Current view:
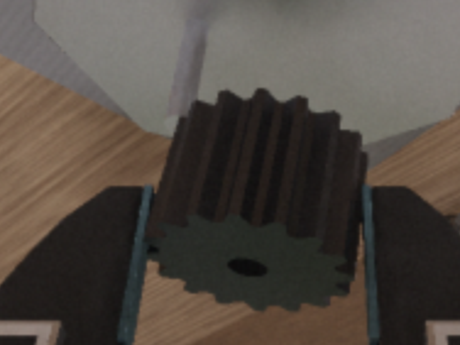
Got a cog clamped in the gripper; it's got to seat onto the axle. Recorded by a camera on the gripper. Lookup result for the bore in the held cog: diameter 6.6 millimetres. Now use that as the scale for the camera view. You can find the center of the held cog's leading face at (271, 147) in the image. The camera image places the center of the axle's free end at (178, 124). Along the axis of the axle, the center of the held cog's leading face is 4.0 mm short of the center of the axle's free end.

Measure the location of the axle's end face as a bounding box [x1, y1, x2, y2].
[164, 114, 192, 133]

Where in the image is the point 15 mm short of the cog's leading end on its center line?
(256, 222)

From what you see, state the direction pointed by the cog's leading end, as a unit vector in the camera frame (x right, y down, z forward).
[0.14, -0.76, 0.63]

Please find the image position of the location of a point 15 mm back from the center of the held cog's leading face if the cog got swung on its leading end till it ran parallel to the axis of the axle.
(266, 218)

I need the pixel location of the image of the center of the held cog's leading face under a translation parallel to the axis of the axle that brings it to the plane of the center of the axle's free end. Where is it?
(273, 130)

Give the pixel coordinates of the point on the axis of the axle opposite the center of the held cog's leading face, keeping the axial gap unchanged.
(174, 141)

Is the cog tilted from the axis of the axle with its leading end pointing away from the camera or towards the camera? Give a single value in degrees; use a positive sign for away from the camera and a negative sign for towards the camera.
-7

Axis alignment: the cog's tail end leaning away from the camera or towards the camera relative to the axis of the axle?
away

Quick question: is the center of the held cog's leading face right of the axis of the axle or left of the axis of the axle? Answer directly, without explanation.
right

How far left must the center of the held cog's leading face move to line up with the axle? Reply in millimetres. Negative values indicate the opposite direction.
17

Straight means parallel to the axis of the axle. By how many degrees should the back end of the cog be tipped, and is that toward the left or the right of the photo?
5°, toward the right.
